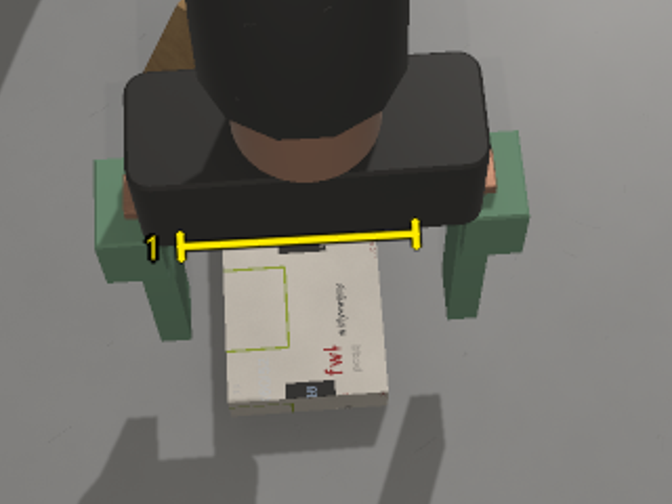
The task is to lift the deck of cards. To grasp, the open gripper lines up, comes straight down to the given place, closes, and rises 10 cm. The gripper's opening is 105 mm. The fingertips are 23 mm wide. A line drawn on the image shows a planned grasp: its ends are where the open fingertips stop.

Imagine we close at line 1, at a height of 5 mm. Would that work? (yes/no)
yes
